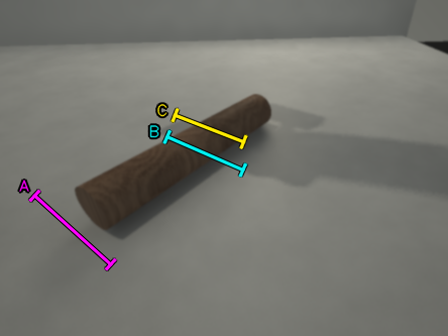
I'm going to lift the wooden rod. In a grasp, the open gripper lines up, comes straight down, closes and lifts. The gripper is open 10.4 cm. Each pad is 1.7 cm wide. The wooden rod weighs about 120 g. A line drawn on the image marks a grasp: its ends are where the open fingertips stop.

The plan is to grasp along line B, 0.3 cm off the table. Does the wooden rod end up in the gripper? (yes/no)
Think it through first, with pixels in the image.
Open fingertips: (167, 136) and (243, 169)
Way in: clear.
The fingers overlap it by 3.2 cm from their tips.
Width at the pads: 3.6 cm
Once gripped, the pads press on it head-on.
Weight: about 120 g
Center of mass: (195, 146), 1.3 cm horizontally from the middle of where it's gripped
The pads can hold that.
Answer: yes
